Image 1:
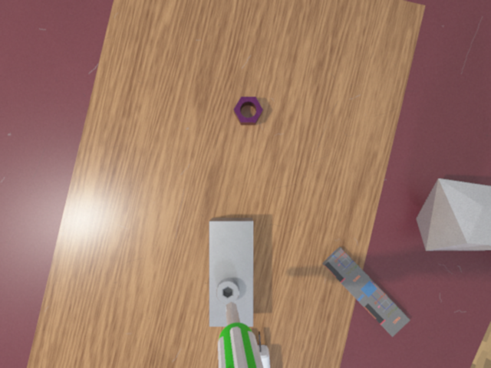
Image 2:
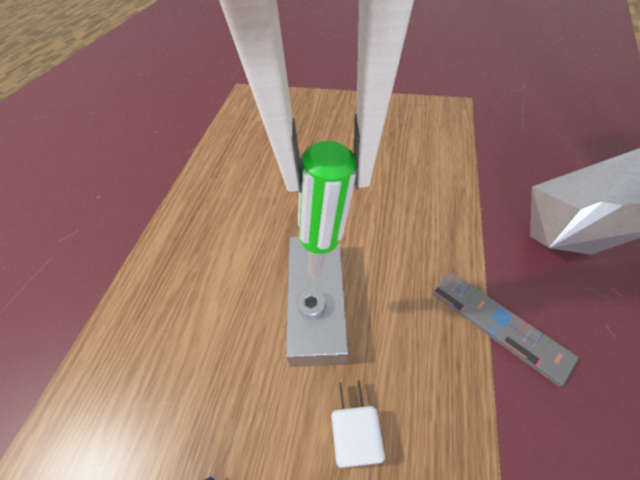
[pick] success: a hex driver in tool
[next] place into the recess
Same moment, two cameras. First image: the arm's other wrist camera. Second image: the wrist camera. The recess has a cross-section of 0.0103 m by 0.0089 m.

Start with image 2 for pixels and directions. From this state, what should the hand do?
Swing the hex driver's tail end 7° left and 3° away from the camera, pivoting on its tip. Shift the hex driver 5.4 mm left and 2.0 mm towards the camera. Then push it straight in.
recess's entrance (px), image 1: (227, 292)
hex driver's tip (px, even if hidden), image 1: (231, 307)
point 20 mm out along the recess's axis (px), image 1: (225, 302)
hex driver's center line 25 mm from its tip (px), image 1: (233, 324)
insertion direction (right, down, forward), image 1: [0.00, 0.00, 1.00]
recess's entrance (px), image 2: (311, 301)
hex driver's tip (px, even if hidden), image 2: (314, 274)
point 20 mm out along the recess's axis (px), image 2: (308, 288)
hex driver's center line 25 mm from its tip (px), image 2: (317, 253)
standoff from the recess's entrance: 33.7 mm
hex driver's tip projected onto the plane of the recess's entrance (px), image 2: (317, 297)
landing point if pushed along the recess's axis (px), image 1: (233, 290)

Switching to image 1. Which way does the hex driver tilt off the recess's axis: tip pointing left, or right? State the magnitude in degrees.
8° left

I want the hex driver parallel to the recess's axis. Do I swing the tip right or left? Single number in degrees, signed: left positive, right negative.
-8
